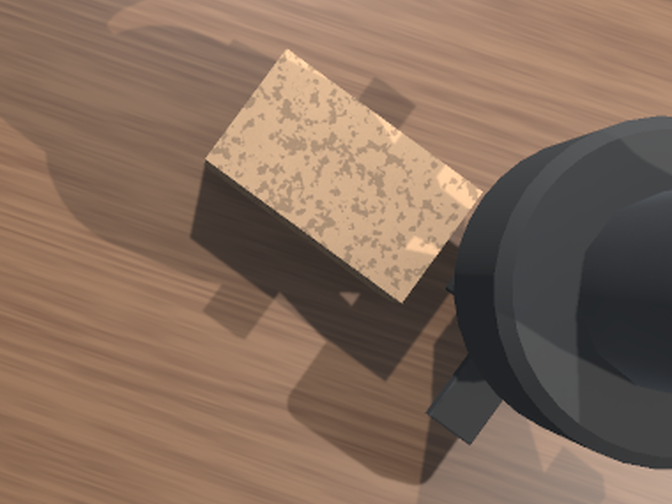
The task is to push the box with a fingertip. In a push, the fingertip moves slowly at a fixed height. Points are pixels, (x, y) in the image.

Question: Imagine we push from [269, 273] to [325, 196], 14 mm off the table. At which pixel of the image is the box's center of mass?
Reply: [338, 178]

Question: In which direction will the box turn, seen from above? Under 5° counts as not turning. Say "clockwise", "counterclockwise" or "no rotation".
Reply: no rotation
